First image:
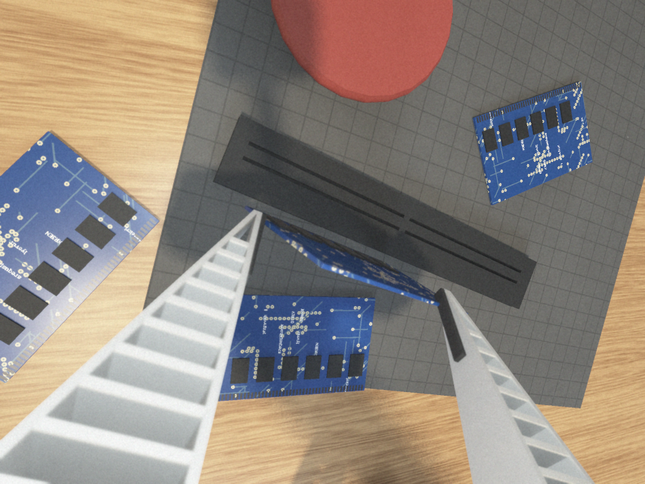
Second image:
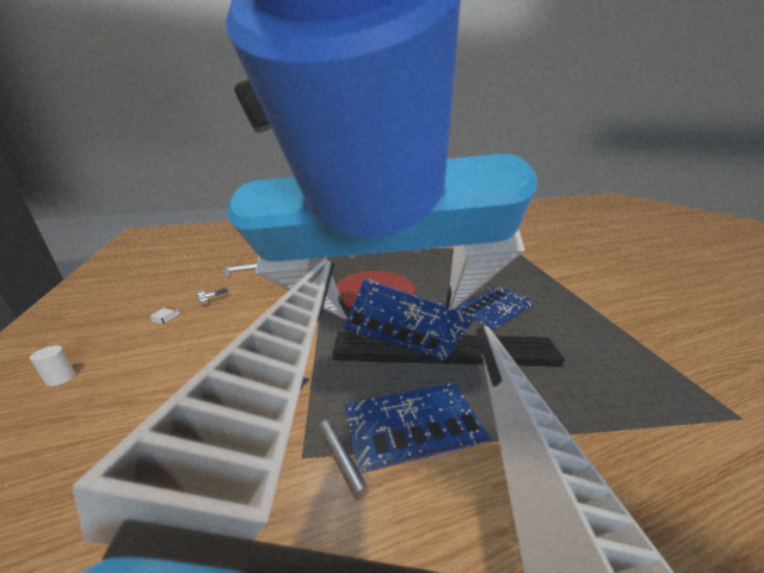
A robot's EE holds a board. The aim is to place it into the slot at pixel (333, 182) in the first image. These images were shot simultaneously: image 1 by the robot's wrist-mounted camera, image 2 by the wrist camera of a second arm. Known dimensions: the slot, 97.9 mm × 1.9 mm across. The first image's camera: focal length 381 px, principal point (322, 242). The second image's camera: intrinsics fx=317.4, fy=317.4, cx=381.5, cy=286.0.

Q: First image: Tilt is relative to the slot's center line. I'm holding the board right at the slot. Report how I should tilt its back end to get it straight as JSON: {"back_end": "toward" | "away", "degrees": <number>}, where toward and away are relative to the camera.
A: {"back_end": "toward", "degrees": 16}

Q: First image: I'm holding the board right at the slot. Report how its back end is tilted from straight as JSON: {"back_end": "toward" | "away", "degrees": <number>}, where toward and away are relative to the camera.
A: {"back_end": "away", "degrees": 16}

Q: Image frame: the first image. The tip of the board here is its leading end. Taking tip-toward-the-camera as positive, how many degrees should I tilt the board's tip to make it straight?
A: -16 degrees

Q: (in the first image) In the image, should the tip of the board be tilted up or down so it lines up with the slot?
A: down

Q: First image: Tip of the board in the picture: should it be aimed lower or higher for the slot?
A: lower

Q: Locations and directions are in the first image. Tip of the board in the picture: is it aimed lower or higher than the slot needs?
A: higher

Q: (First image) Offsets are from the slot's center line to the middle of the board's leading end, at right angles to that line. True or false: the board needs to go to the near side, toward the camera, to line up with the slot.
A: False

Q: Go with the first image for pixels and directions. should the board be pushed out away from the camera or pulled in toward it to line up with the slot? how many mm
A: pushed out away from the camera, 7.3 mm

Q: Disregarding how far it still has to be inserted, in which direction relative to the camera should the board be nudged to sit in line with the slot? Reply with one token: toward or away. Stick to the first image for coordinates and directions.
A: away

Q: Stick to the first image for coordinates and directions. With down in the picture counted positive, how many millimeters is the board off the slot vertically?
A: 29.7 mm
